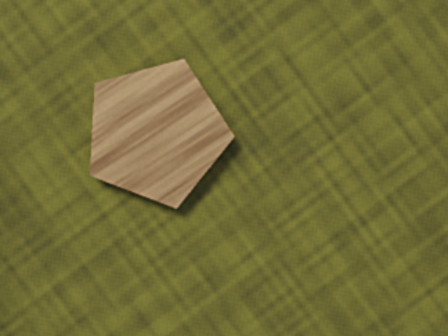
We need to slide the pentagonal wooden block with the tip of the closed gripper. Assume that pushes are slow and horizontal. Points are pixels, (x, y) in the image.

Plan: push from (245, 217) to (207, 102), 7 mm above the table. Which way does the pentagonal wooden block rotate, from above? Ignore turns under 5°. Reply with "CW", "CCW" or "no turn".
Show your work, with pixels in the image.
In the image, it goes mostly up.
The center of mass is at (156, 132).
The push's line passes right of the center of mass.
Pushing up, right of the center of mass, turns it counterclockwise.
Answer: CCW
